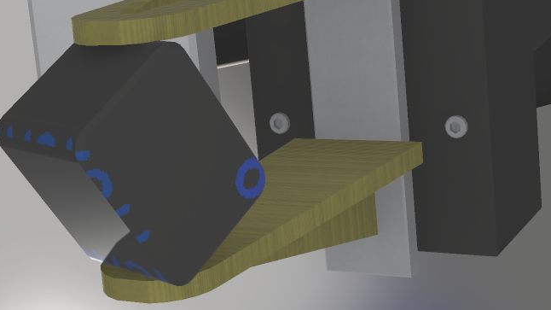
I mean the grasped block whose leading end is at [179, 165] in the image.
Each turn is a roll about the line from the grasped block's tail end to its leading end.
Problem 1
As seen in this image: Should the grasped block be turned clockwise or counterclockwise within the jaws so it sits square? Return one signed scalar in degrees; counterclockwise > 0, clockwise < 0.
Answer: -32
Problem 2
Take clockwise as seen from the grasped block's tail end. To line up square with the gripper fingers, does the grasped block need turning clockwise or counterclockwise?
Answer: Counterclockwise
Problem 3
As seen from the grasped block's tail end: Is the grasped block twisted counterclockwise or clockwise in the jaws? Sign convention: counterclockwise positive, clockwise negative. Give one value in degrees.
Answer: -32
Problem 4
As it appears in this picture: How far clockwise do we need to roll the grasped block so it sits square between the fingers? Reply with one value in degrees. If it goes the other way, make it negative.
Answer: +32
